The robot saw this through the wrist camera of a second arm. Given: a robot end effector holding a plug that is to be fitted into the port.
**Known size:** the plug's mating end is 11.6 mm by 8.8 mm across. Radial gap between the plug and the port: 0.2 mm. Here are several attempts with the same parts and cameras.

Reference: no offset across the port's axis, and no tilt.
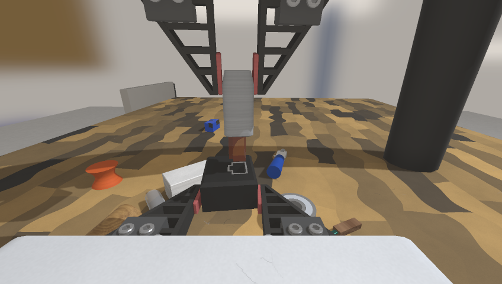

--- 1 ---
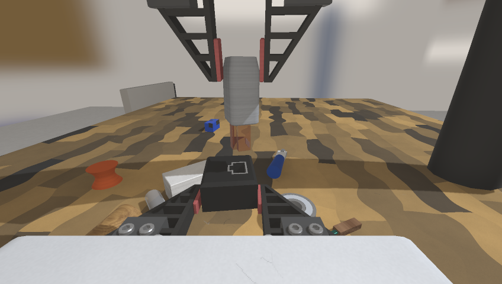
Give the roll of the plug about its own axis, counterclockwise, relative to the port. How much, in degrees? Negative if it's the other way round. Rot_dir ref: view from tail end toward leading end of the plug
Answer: 14
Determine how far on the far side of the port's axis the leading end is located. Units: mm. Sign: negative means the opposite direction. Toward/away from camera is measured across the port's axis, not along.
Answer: 0.5
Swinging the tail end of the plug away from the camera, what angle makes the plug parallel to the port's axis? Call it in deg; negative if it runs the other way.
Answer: 0
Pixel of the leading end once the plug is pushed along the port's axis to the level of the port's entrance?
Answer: (241, 167)
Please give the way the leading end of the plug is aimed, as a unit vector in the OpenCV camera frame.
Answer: [0.00, 0.93, 0.37]

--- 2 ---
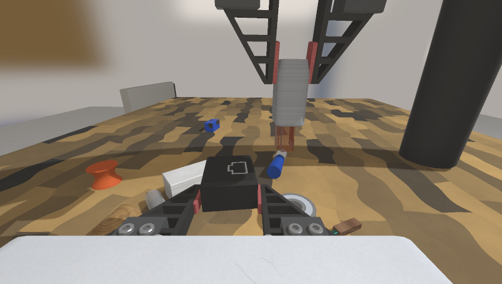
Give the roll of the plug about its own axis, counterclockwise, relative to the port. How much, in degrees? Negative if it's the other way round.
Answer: -4
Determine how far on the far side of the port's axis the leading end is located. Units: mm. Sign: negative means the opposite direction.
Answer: 3.5
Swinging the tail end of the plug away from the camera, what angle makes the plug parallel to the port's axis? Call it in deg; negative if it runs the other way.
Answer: 0
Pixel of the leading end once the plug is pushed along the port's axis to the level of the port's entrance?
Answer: (283, 166)
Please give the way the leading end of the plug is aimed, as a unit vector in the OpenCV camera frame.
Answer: [0.00, 0.93, 0.37]

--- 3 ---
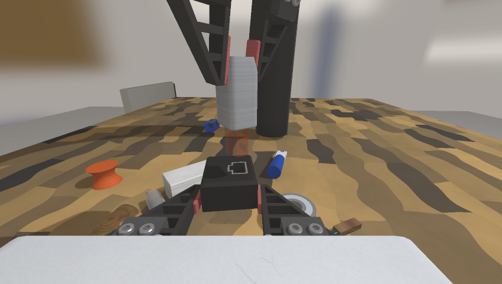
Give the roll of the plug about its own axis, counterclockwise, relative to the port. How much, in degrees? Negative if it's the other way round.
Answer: 25
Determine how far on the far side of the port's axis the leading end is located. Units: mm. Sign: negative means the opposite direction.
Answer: -5.6
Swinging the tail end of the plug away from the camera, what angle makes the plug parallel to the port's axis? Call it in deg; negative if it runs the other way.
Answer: 0
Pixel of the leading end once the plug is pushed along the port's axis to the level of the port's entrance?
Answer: (237, 172)
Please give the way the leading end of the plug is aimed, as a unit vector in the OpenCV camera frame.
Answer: [0.00, 0.93, 0.37]

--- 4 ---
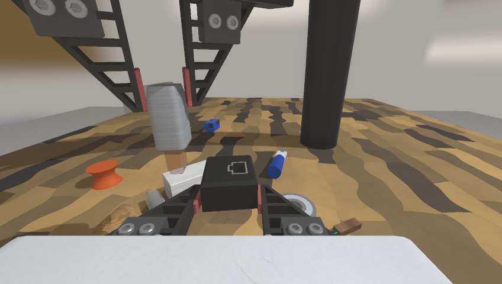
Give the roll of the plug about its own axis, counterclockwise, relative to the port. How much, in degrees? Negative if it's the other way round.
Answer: -2
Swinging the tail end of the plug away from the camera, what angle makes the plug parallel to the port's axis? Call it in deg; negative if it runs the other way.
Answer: 0
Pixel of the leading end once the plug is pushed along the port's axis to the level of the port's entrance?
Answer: (179, 169)
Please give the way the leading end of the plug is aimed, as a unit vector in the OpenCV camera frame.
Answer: [0.01, 0.93, 0.37]

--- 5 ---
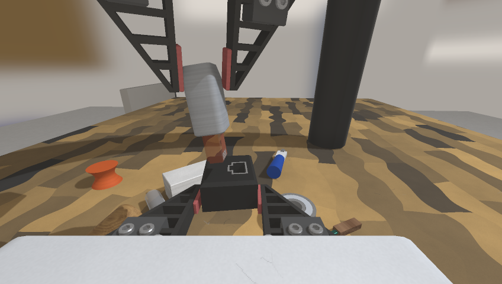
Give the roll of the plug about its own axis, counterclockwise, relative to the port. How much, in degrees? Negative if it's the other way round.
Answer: -9
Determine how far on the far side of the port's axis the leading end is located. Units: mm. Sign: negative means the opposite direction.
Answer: -6.3
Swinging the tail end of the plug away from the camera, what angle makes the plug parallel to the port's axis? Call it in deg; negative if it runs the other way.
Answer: -6
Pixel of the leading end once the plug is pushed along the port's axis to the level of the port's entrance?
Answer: (220, 174)
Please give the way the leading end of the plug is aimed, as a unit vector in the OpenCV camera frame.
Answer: [0.14, 0.95, 0.29]
